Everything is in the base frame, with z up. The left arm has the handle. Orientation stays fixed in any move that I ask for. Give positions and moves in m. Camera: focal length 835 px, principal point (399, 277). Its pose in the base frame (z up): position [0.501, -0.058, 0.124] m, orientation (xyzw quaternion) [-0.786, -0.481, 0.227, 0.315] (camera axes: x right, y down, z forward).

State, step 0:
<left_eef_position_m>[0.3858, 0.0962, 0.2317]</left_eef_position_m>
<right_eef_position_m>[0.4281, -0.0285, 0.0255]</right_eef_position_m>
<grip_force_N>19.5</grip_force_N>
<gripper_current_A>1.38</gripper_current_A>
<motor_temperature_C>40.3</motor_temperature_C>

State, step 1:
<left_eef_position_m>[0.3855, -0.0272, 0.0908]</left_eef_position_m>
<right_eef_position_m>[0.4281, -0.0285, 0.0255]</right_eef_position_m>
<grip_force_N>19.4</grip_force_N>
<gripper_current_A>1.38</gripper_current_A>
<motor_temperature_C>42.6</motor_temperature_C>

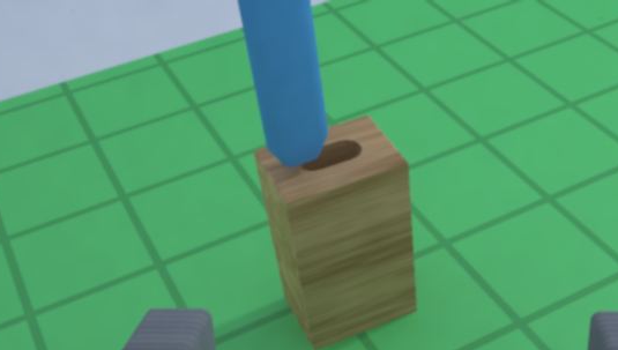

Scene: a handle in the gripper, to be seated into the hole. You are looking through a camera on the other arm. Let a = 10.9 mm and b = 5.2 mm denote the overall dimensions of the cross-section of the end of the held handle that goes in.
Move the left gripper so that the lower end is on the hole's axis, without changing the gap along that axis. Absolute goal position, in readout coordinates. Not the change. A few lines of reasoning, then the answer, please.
Now at [0.3855, -0.0272, 0.0908]
Move by [0.0000, 0.0052, 0.0000]
x: 0.3855 + 0.0000 = 0.3855
y: -0.0272 + 0.0052 = -0.0220
z: 0.0908 + 0.0000 = 0.0908
=> [0.3855, -0.0220, 0.0908]

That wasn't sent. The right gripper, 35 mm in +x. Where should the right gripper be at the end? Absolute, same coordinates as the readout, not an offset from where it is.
[0.4631, -0.0285, 0.0255]

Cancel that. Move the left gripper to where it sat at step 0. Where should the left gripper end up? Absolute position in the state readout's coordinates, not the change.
[0.3858, 0.0962, 0.2317]
